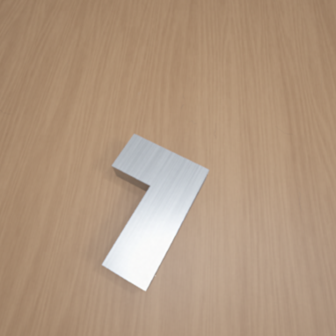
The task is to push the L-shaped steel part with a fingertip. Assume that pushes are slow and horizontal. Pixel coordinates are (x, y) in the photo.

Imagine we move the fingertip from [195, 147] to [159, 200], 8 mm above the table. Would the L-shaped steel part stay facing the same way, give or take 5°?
Yes.
